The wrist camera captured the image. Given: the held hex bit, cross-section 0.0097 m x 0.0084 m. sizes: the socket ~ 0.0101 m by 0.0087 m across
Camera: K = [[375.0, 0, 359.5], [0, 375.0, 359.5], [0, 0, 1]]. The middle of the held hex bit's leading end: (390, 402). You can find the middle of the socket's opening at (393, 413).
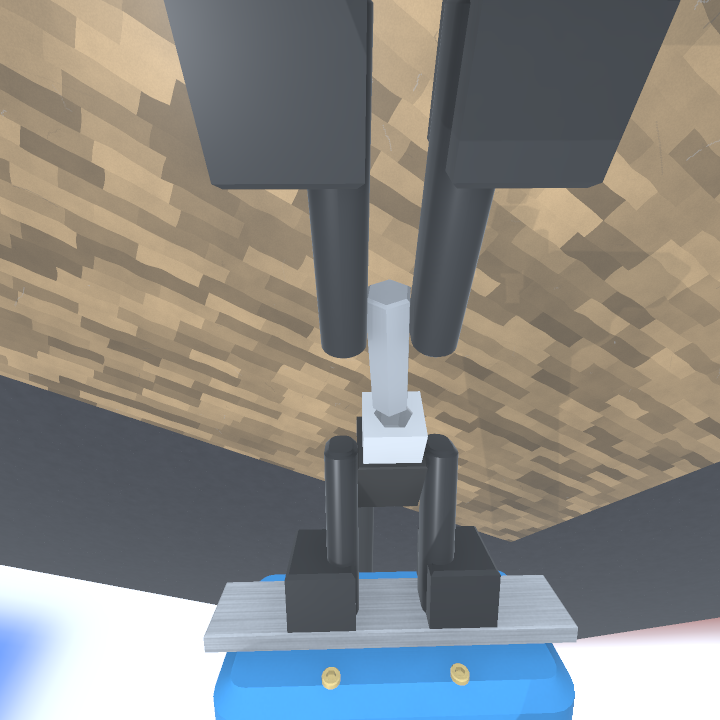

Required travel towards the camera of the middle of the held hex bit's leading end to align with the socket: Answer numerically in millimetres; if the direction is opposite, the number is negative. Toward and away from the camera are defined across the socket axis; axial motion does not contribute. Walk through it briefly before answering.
Tip at (390, 402), socket at (393, 413)
Gap along the axis ≈ 2.0 mm
Pushed straight in, it lands at (389, 407)
Its miss has a component of 5.3 px farther from the camera
Scale that way ≈ 3.12 px/mm
Offset = 5.3 / 3.12 = 1.7 mm
=> 1.7
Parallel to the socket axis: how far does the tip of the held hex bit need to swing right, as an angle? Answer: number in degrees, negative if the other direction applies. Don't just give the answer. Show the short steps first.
Tip at (390, 402)
30 mm back along its center line: (388, 309)
If it were straight, that would be at (399, 308)
The difference has a component of 11.2 px left
At about 5.06 px/mm, that's 11.2 / 5.06 = 2.2 mm
Its back end leans asin(2.2 / 30) = 4° that way, so its tip points right
=> -4
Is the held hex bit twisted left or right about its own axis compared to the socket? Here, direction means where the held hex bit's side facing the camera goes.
right
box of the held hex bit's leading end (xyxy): [375, 390, 404, 415]
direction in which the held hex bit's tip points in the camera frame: [0.07, 0.70, 0.71]
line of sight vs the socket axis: 37°
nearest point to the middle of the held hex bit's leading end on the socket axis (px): (393, 408)
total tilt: 4°
